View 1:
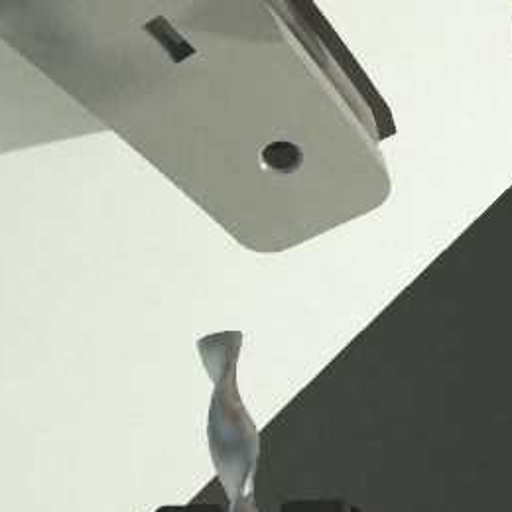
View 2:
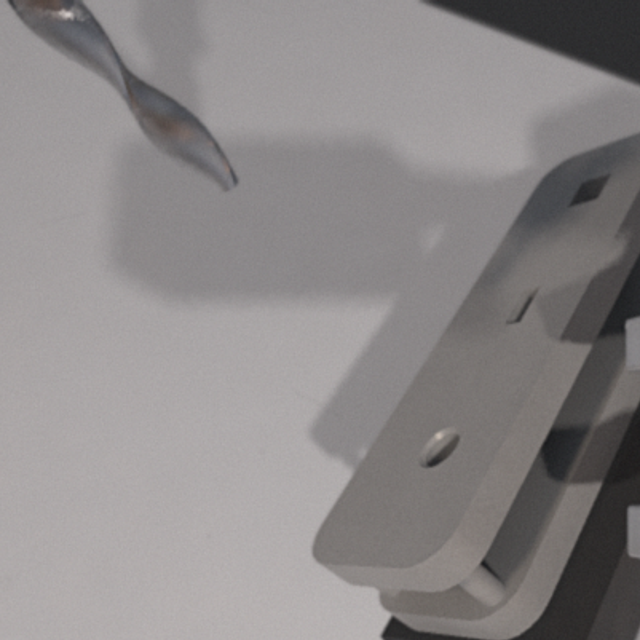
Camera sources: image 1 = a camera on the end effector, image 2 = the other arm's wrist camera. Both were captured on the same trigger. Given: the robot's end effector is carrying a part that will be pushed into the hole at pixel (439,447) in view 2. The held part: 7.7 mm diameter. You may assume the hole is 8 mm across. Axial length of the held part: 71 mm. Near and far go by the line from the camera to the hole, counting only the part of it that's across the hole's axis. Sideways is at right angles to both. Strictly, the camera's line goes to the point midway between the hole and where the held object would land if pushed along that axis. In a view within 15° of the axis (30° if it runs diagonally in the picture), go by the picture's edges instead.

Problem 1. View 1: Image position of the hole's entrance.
[280, 157]

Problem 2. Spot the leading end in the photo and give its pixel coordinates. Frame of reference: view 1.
[219, 338]

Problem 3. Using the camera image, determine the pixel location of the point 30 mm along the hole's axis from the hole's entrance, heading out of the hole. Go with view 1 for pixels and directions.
[290, 259]

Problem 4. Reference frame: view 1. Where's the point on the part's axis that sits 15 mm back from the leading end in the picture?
[230, 419]

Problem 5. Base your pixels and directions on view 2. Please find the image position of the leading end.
[228, 183]

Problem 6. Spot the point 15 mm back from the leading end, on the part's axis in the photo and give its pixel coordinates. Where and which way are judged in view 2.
[144, 101]

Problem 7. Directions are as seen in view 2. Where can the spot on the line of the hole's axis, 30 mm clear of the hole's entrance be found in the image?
[317, 333]

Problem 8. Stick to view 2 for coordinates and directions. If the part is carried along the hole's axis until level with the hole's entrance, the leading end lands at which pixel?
[444, 399]

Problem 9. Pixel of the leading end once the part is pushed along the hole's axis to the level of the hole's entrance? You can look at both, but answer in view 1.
[216, 137]

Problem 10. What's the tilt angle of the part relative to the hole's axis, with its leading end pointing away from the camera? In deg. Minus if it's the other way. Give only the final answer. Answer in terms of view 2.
5.5

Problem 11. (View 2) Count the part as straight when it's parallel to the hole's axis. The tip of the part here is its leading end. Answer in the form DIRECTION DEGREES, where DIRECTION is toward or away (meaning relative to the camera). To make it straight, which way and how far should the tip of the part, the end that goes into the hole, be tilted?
toward 5.5

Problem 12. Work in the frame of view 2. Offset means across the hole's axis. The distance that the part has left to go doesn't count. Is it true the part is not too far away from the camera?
No

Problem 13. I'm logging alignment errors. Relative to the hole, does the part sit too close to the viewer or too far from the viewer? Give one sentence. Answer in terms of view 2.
It sits too far from the viewer.

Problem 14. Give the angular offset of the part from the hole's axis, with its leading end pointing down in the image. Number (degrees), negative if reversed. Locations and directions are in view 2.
-0.7

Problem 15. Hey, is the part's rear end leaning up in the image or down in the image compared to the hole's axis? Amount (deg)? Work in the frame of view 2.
0.7° down

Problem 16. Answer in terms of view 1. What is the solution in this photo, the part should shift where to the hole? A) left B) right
B
